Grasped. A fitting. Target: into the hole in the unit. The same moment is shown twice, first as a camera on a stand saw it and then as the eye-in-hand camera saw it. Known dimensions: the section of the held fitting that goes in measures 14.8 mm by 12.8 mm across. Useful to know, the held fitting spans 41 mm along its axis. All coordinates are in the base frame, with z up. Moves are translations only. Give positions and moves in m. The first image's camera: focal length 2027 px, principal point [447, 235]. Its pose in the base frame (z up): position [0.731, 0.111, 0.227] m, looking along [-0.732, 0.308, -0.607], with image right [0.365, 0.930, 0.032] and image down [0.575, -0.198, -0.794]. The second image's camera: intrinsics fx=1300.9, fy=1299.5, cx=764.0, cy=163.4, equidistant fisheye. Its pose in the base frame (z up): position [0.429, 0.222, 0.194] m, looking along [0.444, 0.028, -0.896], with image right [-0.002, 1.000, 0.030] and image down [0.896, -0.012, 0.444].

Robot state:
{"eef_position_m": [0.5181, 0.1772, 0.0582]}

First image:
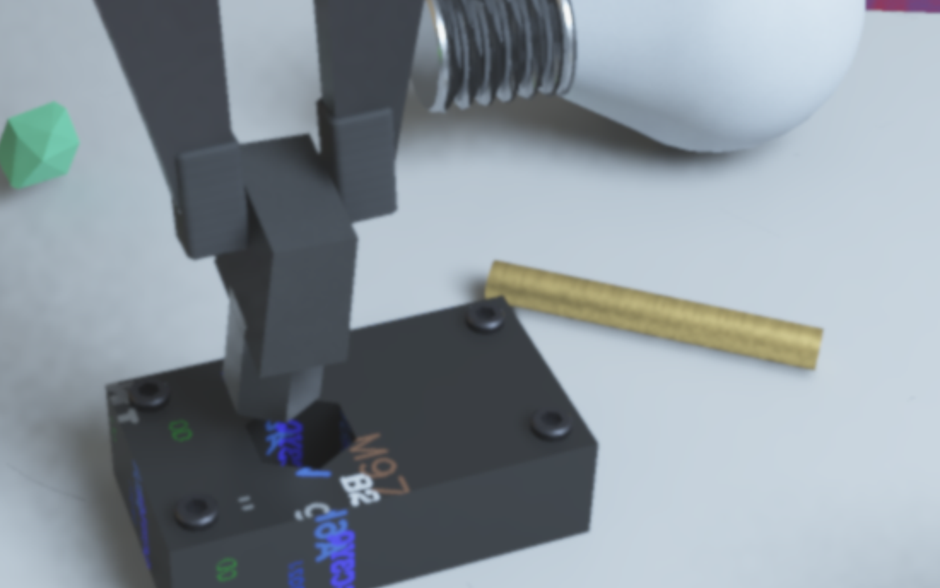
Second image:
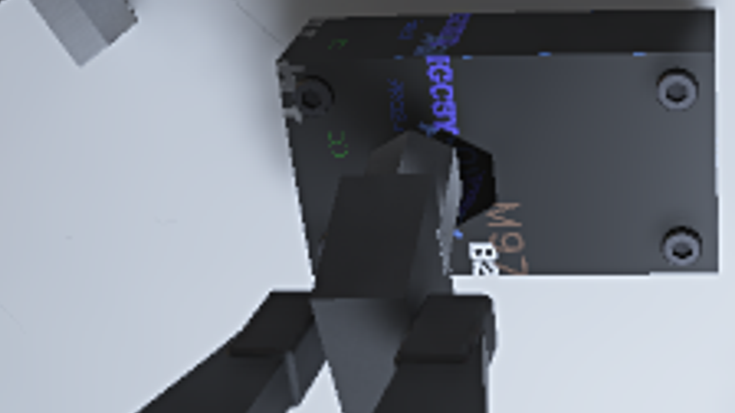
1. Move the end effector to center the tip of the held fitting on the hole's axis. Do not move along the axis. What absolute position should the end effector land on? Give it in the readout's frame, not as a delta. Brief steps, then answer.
Now at [0.5181, 0.1772, 0.0582]
Move by [0.0047, 0.0031, 0.0000]
x: 0.5181 + 0.0047 = 0.5228
y: 0.1772 + 0.0031 = 0.1803
z: 0.0582 + 0.0000 = 0.0582
Final answer: [0.5228, 0.1803, 0.0582]
